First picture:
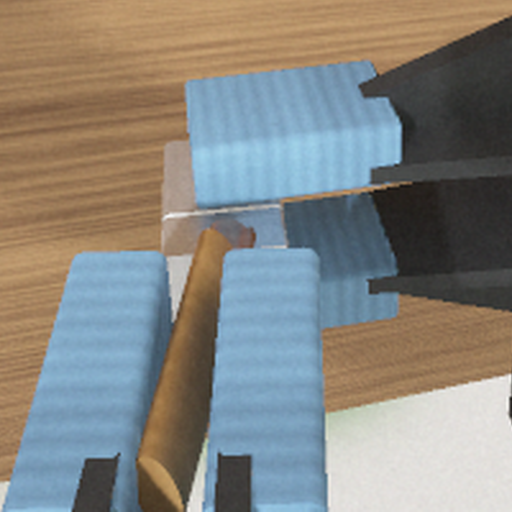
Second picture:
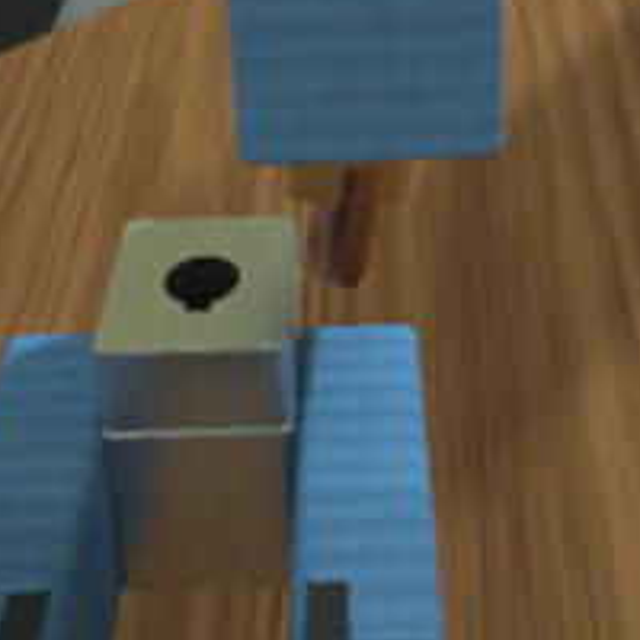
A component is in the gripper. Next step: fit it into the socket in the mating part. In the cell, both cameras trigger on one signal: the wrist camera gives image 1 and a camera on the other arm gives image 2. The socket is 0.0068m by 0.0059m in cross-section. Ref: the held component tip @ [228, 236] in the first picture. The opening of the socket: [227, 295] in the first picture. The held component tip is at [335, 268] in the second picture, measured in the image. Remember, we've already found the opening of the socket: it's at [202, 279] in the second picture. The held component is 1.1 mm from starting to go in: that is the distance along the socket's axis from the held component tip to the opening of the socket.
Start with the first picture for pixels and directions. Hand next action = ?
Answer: Swing the component's rear end 11° right and 10° farther from the camera, pivoting on its leading end. Twist it 16° clockwise, as seen from its rear end. Move the component 0.5 mm left and 10.4 mm farther from the camera. Then push it straight in.
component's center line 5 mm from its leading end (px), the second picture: [345, 207]
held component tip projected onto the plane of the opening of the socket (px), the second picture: [335, 280]
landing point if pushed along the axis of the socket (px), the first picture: [228, 230]
